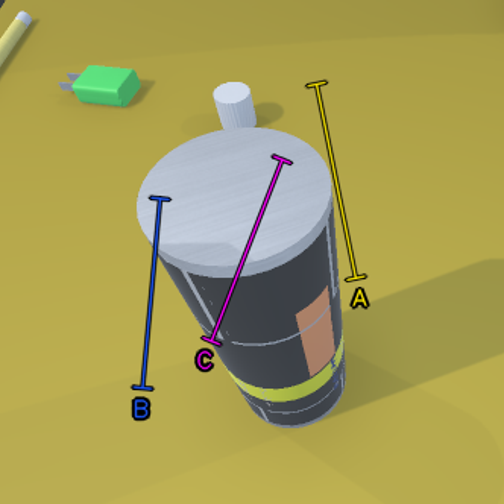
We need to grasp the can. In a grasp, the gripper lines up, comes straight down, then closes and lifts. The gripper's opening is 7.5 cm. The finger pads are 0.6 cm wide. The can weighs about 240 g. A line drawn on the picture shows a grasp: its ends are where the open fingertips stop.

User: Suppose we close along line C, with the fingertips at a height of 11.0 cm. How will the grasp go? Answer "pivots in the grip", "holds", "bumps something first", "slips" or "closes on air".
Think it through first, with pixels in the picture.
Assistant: Open fingertips: (211, 341) and (282, 159)
Way in: clear.
The fingers overlap it by 2.4 cm from their tips.
Width at the pads: 5.2 cm
Once gripped, the pads press on it head-on.
Weight: about 240 g
Center of mass: (274, 312), 0.3 cm horizontally from the middle of where it's gripped
The pads can hold that.
Answer: holds
